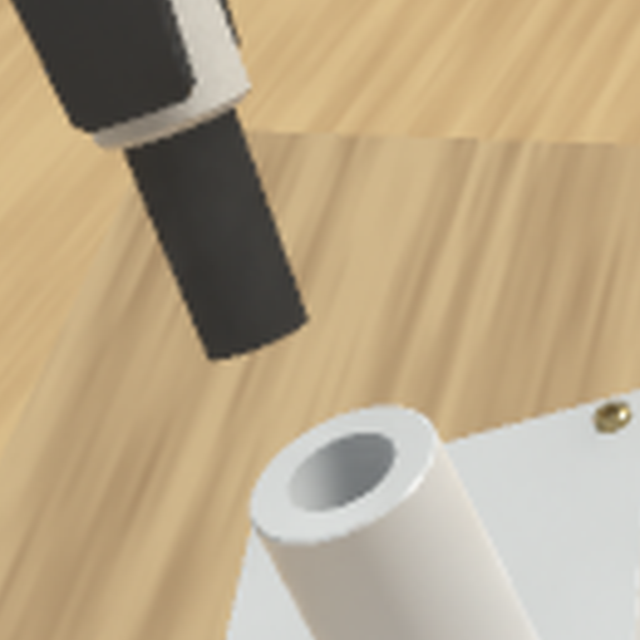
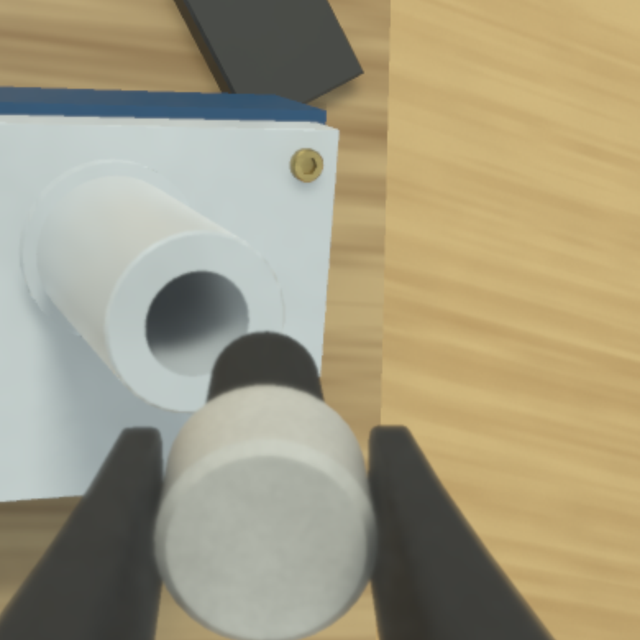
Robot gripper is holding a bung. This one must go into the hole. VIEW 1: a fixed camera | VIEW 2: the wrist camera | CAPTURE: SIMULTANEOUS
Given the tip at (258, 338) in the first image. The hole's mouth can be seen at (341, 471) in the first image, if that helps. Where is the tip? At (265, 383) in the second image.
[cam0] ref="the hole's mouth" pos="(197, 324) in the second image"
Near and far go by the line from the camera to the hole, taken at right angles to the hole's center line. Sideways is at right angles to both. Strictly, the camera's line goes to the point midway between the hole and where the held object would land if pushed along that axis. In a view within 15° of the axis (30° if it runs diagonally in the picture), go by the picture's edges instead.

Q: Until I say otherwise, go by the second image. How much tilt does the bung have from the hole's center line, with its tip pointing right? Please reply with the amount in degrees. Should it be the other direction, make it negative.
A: 20

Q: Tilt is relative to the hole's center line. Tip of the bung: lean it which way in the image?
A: Left

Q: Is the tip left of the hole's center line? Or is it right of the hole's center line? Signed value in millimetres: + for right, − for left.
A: 1.0

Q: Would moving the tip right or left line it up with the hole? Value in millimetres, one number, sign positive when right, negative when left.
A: -1.0

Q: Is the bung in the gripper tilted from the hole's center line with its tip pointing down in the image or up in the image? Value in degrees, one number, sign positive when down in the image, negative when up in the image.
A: 0
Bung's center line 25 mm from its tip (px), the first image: (179, 131)
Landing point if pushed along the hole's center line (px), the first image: (331, 480)

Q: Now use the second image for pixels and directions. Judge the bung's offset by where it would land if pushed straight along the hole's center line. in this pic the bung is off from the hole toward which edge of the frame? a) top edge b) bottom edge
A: b

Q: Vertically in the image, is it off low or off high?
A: Low
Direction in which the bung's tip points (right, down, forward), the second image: [-0.01, -0.27, 0.96]
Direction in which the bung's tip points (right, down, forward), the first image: [0.34, 0.94, 0.10]
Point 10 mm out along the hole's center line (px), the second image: (224, 346)
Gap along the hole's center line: 21.0 mm
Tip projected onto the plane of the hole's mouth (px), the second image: (205, 332)
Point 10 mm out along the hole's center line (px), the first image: (307, 405)
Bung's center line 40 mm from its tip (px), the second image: (266, 544)

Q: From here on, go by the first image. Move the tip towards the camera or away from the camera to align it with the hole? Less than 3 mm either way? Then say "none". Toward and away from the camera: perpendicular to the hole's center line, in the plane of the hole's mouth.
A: none

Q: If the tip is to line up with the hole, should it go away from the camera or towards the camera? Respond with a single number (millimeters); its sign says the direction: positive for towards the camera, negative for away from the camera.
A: -0.5
